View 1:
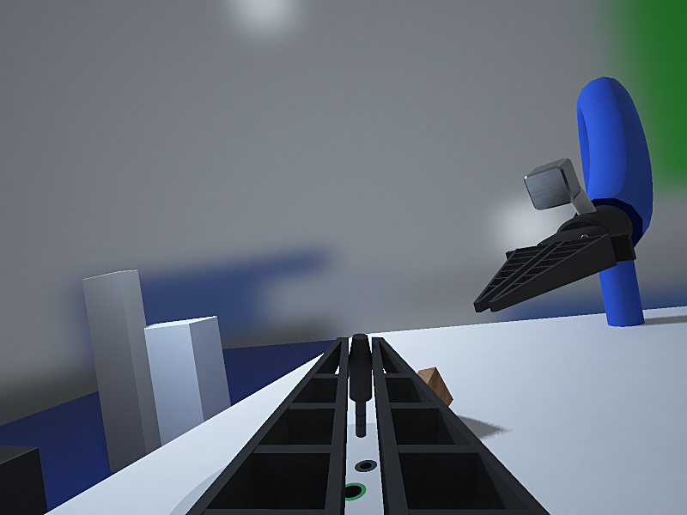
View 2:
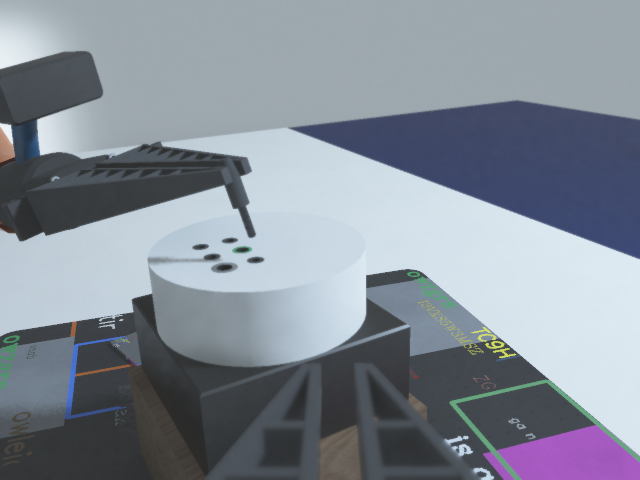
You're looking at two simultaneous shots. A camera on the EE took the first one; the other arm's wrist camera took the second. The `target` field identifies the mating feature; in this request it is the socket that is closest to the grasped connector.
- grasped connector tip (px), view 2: x=252, y=236
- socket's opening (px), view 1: x=365, y=466
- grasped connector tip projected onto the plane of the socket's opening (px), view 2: x=254, y=259
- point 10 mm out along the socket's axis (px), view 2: x=254, y=237
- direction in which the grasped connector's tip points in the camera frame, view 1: [0.01, 0.98, 0.20]
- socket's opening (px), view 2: x=255, y=260
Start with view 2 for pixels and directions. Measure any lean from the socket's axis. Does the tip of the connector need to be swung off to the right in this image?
No.
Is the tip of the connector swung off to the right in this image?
Yes.
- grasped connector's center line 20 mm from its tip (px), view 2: x=236, y=191
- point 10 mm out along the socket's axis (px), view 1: x=360, y=435
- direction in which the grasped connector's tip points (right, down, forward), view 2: [0.30, 0.90, 0.31]
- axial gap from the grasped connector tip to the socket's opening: 10.2 mm
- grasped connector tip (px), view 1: x=361, y=435
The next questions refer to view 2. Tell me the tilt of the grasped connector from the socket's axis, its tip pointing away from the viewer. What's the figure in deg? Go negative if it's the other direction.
-4
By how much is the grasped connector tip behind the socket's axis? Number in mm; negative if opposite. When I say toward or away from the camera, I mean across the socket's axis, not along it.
+0.5
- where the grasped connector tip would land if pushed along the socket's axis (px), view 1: x=366, y=467
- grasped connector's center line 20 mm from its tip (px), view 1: x=360, y=378
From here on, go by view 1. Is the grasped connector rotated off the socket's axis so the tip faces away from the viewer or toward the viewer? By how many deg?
away, 14°
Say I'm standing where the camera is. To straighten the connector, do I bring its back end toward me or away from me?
Away
